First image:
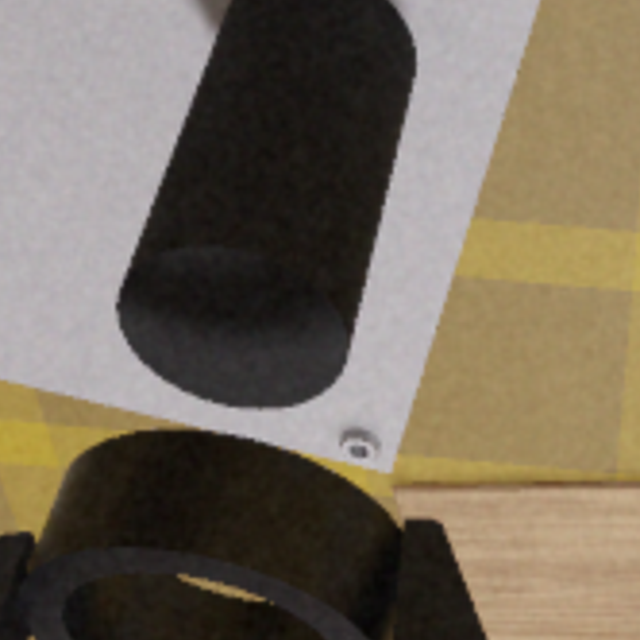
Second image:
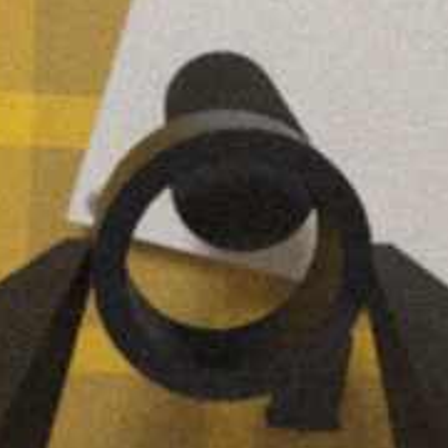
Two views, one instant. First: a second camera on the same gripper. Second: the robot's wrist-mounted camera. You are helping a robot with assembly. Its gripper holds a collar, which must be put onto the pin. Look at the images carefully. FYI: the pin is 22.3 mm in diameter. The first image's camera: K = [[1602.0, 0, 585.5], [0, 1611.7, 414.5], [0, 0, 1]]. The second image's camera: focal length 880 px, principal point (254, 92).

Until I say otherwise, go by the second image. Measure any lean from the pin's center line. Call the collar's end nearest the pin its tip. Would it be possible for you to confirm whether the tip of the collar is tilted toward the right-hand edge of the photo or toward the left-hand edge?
It is tilted toward the left-hand edge.
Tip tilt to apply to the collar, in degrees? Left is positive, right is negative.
-4°
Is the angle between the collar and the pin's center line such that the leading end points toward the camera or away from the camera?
away
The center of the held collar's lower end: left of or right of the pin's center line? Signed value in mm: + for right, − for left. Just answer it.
-5.0
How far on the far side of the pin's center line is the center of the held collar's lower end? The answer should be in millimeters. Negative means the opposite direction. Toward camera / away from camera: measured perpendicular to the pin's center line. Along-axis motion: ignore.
-2.6
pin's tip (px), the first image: (233, 332)
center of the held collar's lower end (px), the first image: (239, 532)
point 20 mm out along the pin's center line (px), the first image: (182, 496)
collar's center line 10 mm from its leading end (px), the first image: (208, 634)
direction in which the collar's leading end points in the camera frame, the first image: [0.13, -0.80, 0.59]
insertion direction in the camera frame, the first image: [0.08, -0.75, 0.66]
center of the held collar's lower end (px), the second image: (221, 235)
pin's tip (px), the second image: (246, 181)
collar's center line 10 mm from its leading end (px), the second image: (234, 263)
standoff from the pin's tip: 22.7 mm
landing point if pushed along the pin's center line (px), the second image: (208, 175)
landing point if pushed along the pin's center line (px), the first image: (291, 343)
